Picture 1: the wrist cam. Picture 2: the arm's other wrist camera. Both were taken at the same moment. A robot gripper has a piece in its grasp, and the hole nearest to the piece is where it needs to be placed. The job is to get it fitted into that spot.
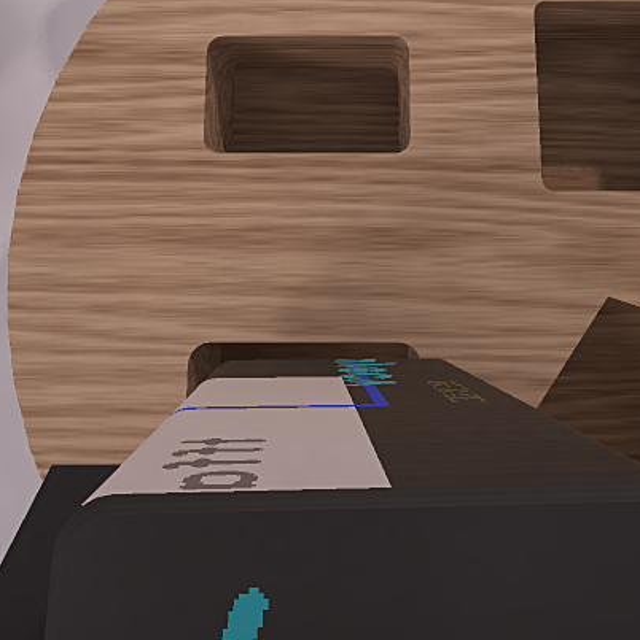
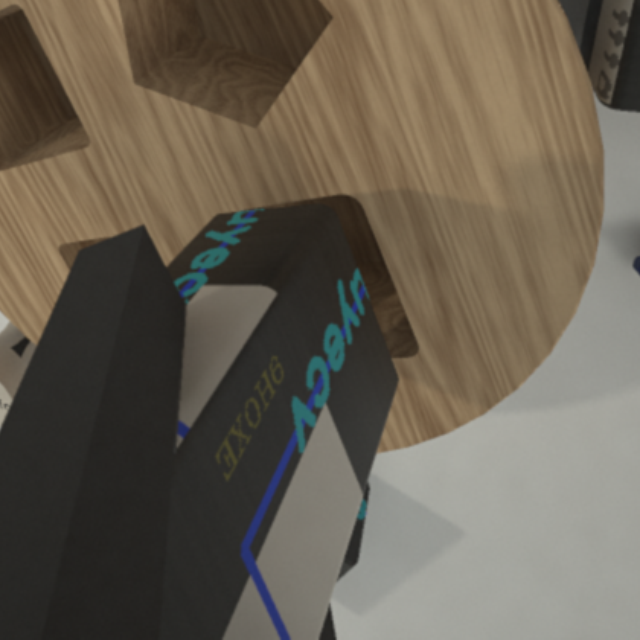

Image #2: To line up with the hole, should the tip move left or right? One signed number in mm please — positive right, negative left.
3.2

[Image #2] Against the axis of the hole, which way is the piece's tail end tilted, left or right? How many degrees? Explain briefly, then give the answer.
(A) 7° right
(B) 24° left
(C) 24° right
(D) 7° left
Tip at (302, 295)
30 mm back along its center line: (231, 416)
If it were straight, that would be at (253, 429)
The difference has a component of 24.9 px left
At about 6.64 px/mm, that's 24.9 / 6.64 = 3.8 mm
Its tail end leans asin(3.8 / 30) = 7° that way, so its tip points right
Answer: D

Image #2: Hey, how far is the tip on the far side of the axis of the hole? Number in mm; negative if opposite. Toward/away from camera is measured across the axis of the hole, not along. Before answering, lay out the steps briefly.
Image #2: tip at (302, 295), hole at (324, 283)
Image #1: tip at (334, 452), hole at (303, 431)
Let g be the gap along the axis, d the offset away from image #2's camera, and s the offset to the right in image #2
s ≈ -3.2 mm
In image #2 it looks 3.8 mm out along the axis: 0.69 g + 0.72 d + 0.01 s = 3.8
In image #1 it looks 5.7 mm across the axis (right is positive): -0.92 d - 0.39 s = 5.7
Solving: g = 10.6 mm, d = -4.8 mm
Answer: -4.8
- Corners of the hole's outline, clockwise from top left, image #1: (188, 342), (420, 342), (423, 523), (181, 523)
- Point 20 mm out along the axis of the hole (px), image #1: (294, 472)
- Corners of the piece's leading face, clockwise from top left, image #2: (214, 215), (331, 203), (399, 382), (279, 370)
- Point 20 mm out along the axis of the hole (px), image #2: (300, 355)
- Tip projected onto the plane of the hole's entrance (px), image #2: (315, 261)
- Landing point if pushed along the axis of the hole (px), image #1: (336, 432)

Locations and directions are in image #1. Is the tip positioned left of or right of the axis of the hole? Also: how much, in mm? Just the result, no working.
5.7 mm right
